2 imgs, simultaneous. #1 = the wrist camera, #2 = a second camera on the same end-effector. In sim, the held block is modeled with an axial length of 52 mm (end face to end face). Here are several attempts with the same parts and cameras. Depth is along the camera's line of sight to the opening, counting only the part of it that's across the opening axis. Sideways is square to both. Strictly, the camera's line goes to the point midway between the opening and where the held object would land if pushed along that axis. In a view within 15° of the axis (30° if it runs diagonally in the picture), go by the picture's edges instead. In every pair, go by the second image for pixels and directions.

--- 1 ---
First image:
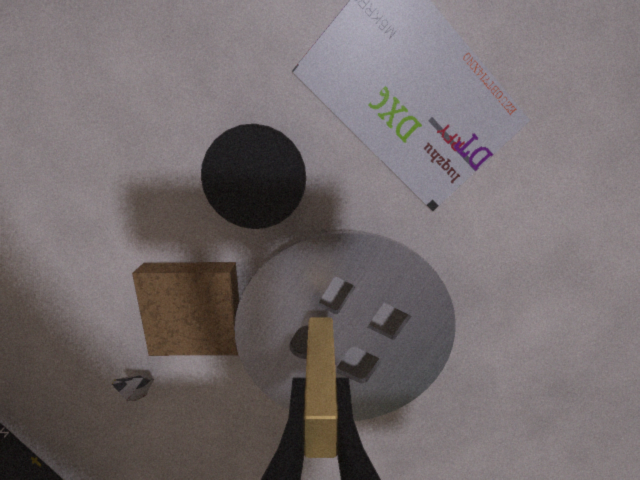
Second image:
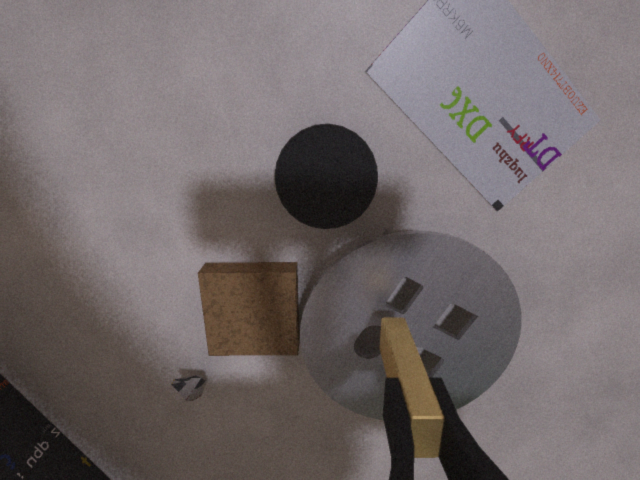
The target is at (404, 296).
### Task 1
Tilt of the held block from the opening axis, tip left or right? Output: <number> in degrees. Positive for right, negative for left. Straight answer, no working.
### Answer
0.0

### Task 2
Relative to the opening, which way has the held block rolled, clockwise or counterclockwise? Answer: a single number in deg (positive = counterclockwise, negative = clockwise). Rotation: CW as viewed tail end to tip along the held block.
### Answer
28.6

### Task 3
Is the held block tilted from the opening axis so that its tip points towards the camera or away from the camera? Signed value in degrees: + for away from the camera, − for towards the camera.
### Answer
0.0

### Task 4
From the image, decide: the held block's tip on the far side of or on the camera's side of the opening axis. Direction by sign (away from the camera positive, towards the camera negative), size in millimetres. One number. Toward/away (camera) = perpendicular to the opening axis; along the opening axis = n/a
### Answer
8

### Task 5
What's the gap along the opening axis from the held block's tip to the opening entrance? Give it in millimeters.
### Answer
12 mm

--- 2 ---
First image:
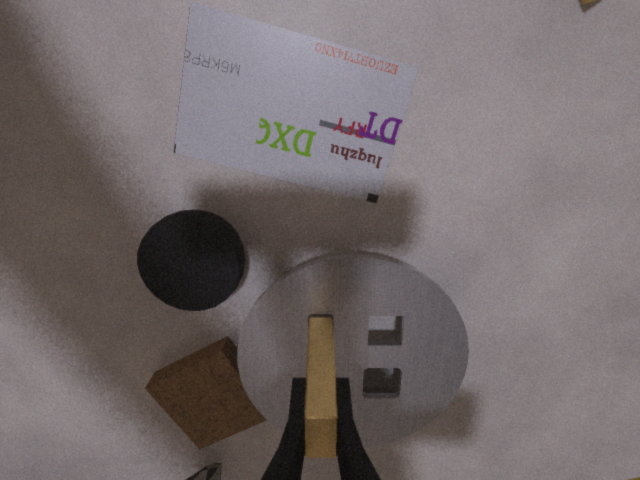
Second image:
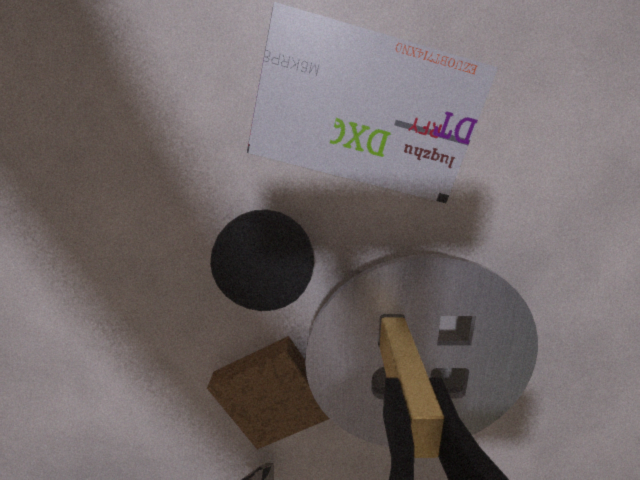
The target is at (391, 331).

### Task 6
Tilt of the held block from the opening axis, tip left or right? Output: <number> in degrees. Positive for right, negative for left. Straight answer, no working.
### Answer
0.0

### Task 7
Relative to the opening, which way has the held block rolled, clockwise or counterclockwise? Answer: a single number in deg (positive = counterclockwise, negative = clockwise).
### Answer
0.0

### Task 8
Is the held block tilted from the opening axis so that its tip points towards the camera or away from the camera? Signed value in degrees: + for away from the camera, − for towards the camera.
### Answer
0.0

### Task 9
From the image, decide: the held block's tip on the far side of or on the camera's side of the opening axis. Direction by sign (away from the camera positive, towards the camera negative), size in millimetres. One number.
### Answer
0

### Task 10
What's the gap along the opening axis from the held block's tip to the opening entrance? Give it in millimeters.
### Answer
2 mm

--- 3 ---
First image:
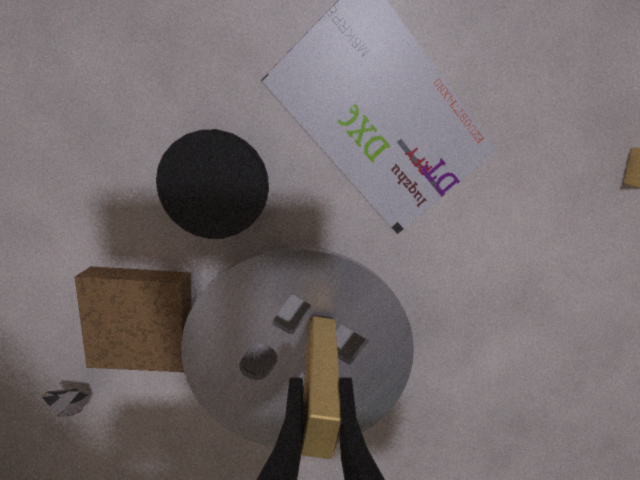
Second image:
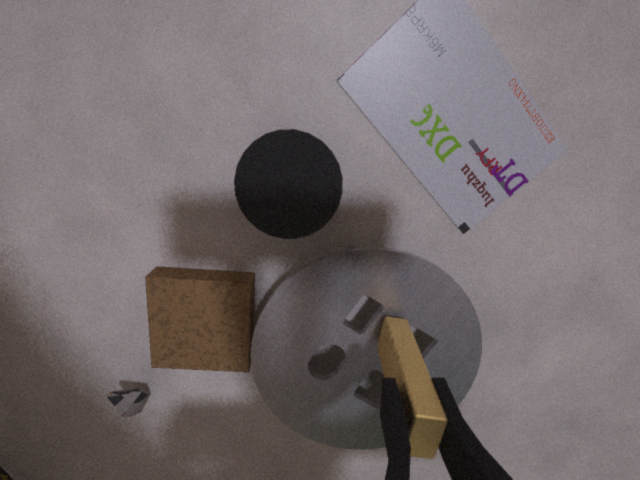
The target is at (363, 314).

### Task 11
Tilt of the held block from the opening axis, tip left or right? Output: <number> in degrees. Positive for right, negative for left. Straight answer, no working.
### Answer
2.4

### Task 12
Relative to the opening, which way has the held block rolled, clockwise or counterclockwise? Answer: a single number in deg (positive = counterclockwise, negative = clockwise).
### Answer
23.7

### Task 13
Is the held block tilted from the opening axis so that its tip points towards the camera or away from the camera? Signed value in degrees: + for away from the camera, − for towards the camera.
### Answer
-2.1

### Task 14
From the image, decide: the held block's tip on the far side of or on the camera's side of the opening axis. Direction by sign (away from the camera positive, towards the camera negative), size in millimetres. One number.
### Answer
11

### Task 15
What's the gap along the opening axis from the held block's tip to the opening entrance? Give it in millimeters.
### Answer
3 mm

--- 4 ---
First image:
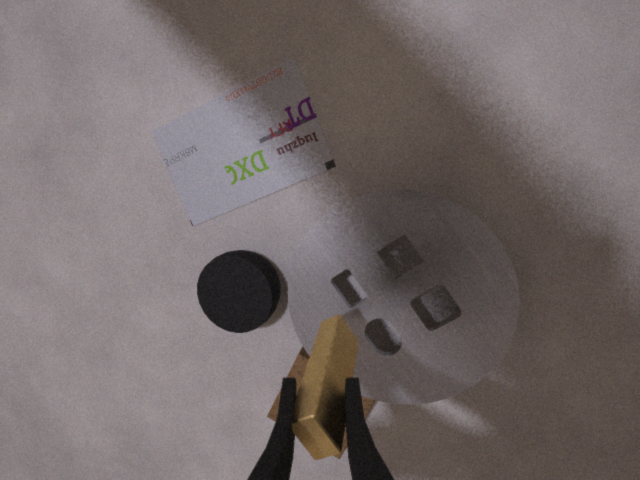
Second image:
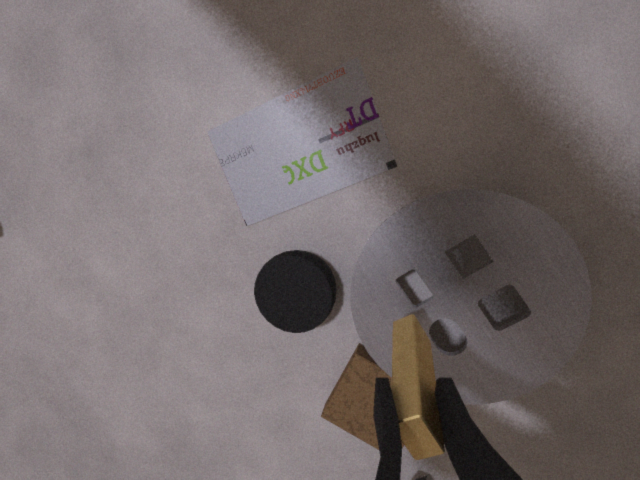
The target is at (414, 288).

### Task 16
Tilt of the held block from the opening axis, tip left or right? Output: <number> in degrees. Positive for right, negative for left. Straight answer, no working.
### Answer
-0.9

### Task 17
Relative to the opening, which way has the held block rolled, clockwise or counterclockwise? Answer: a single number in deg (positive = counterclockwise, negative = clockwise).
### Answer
-5.8

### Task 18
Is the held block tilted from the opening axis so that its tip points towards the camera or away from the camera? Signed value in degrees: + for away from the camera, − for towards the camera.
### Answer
-10.3

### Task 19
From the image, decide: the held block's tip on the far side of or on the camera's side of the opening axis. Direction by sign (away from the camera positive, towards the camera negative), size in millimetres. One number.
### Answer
12

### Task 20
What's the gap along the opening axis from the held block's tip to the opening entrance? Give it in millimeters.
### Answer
19 mm

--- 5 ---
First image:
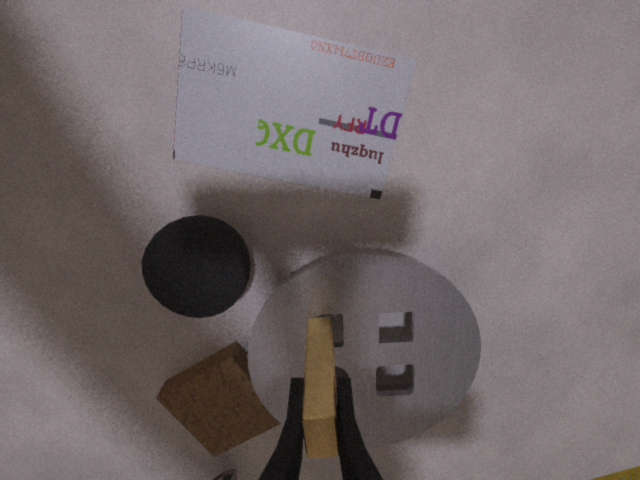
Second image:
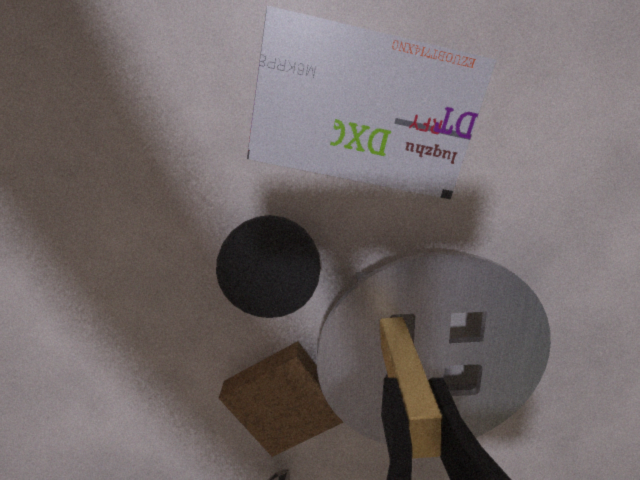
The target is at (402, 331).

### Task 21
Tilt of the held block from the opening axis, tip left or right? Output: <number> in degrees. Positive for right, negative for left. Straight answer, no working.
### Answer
1.0

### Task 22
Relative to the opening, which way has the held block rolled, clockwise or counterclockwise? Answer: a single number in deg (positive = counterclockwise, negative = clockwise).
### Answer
2.8

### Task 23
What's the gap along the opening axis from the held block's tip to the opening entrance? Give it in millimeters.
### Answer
0 mm
